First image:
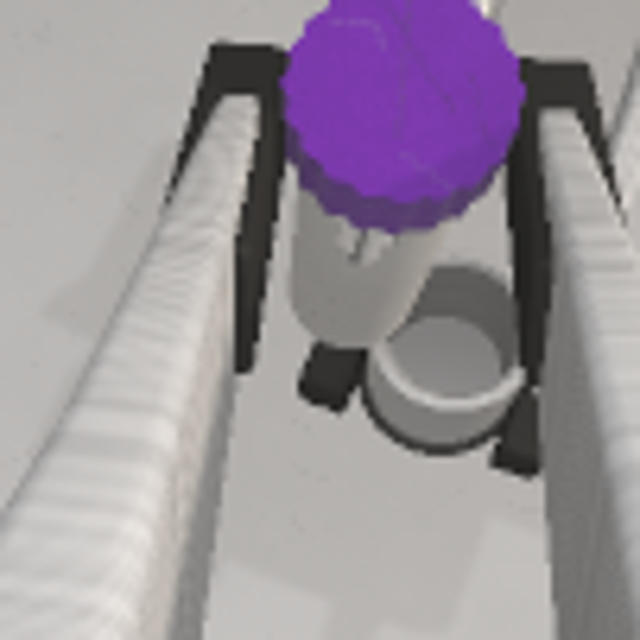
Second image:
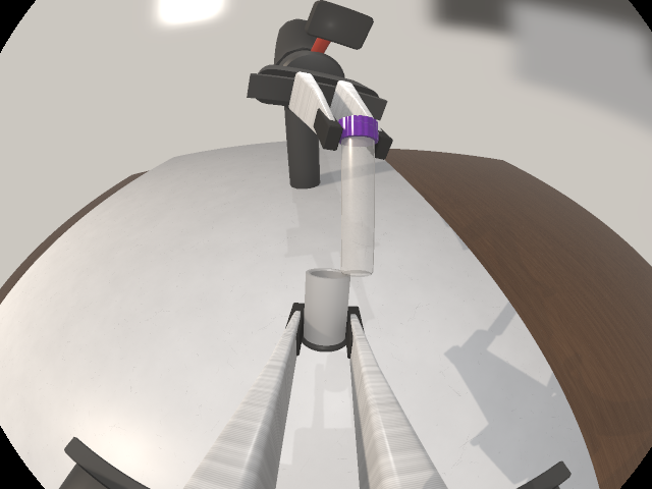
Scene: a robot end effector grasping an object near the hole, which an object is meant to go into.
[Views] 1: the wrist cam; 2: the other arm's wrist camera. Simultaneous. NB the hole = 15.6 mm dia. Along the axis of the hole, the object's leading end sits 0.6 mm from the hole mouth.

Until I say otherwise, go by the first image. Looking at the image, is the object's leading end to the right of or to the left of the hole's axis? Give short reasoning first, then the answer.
Tip at (350, 290), hole at (455, 327)
Gap along the axis ≈ 0.6 mm
Pushed straight in, it lands at (351, 291)
Its miss has a component of 105.1 px to the left
Scale that way ≈ 8.79 px/mm
Offset = 105.1 / 8.79 = 12.0 mm
Answer: Left
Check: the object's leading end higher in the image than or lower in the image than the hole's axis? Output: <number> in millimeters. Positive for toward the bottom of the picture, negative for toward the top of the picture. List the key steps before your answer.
Tip at (350, 290), hole at (455, 327)
Gap along the axis ≈ 0.6 mm
Pushed straight in, it lands at (351, 291)
Its miss has a component of 33.6 px toward the top of the picture
Scale that way ≈ 8.27 px/mm
Offset = 33.6 / 8.27 = 4.1 mm
Answer: -4.1
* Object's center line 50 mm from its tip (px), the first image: (386, 158)
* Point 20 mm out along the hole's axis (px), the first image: (467, 288)
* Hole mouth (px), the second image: (328, 273)
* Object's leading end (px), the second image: (357, 273)
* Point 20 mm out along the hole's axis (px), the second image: (331, 227)
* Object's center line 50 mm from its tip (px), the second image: (358, 158)
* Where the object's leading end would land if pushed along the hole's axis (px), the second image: (356, 274)
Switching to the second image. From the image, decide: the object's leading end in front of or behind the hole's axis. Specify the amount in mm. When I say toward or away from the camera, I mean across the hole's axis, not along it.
Behind, 1.1 mm
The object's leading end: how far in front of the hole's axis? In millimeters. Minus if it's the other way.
-1.1
